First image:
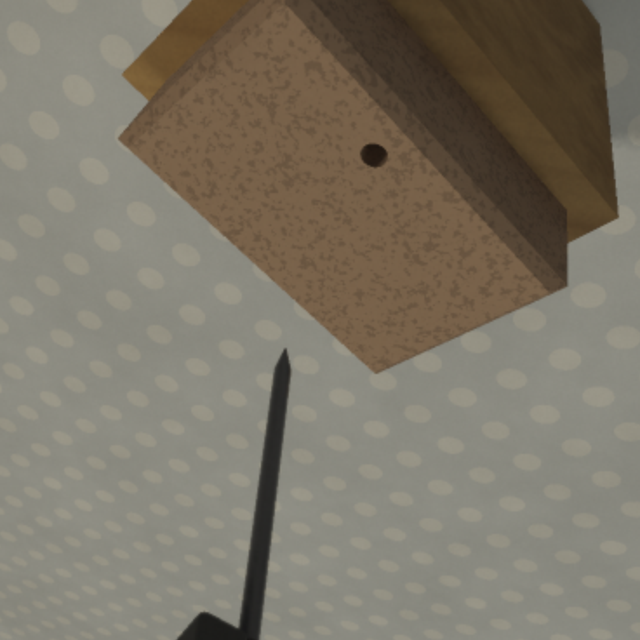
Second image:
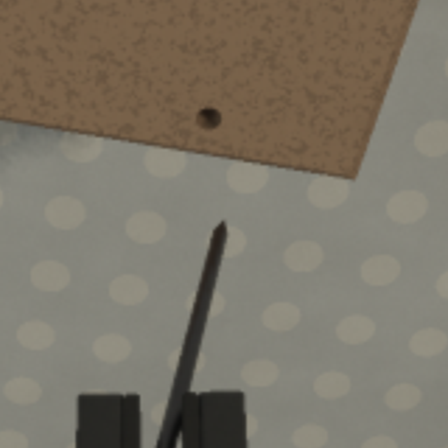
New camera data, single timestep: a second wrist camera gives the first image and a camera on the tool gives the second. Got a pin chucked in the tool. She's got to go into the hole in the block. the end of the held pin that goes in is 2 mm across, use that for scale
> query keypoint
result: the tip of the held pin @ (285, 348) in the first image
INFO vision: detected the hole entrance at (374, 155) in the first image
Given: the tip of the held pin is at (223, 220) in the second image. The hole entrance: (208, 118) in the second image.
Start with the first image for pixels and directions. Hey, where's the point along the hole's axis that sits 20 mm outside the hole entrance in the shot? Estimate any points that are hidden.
(344, 242)
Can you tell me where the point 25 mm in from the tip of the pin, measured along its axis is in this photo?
(256, 572)
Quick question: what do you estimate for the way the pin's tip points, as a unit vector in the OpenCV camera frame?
[0.07, -0.73, 0.68]
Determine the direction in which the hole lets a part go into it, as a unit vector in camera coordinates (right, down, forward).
[0.24, -0.63, 0.74]
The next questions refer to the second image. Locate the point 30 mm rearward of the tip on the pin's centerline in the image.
(181, 386)
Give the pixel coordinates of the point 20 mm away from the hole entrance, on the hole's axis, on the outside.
(215, 195)
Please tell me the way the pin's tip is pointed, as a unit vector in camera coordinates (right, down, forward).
[0.18, -0.52, 0.83]
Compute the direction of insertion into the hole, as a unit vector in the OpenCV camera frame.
[-0.01, -0.54, 0.84]
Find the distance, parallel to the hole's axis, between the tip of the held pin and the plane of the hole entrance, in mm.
34.1 mm
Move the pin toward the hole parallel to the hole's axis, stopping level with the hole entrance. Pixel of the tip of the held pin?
(211, 83)
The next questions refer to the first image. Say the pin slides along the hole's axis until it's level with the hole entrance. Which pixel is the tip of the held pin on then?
(347, 181)
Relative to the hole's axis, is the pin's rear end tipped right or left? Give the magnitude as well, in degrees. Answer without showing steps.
right, 11 deg
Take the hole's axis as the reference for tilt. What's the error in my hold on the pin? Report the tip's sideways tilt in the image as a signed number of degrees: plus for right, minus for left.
-11°
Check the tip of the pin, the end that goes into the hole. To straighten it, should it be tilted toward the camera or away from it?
Away from it
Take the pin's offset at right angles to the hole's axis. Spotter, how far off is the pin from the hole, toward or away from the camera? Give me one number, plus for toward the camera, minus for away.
-5.7 mm
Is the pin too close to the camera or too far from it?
Too far
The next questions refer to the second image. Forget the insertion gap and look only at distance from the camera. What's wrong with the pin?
Too close to the camera.
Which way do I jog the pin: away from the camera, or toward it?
away
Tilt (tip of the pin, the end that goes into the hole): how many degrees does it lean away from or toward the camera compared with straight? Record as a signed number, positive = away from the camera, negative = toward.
2°
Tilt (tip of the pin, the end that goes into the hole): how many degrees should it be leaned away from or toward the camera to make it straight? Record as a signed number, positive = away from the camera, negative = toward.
-2°
